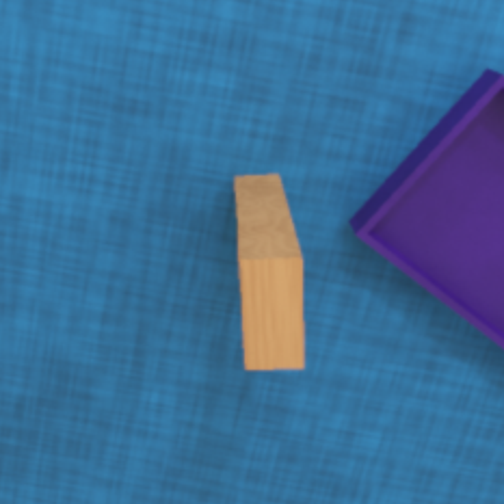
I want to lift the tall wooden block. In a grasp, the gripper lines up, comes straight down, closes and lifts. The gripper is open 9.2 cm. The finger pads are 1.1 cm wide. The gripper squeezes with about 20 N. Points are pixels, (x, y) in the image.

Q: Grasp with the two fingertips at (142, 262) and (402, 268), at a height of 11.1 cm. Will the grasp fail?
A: Yes.
